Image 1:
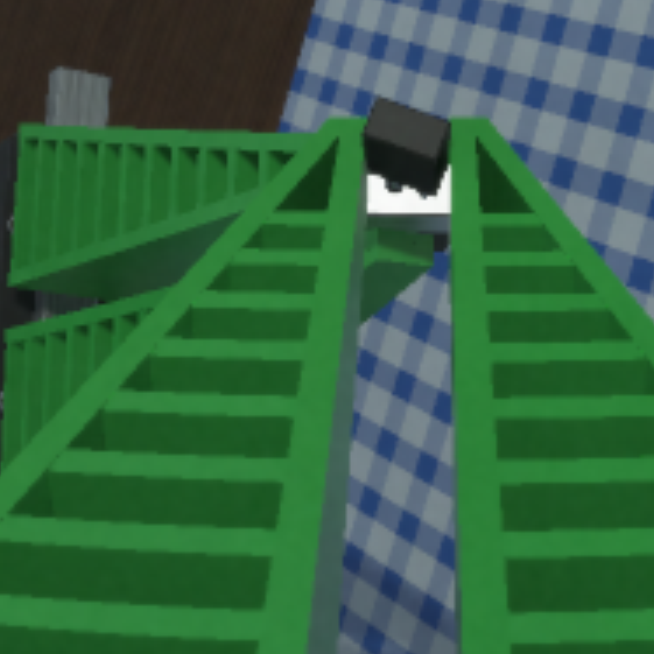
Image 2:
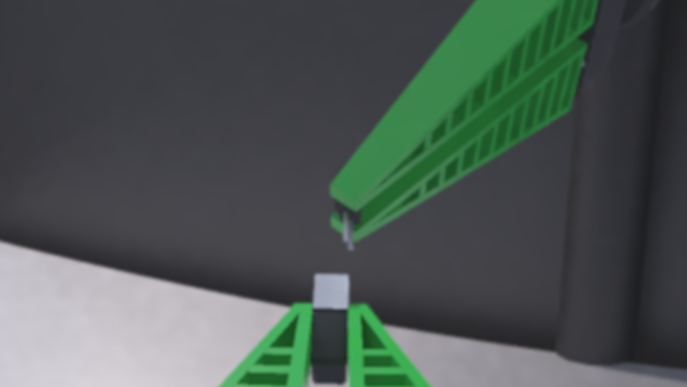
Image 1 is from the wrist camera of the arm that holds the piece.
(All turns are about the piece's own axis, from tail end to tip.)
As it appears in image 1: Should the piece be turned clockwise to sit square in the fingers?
no

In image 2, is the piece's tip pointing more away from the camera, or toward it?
toward

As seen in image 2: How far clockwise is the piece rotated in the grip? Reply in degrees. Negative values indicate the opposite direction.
-20

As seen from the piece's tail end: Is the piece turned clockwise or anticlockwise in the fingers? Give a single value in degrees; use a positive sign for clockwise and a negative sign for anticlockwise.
20

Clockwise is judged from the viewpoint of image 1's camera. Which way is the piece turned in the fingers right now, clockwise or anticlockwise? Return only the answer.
clockwise
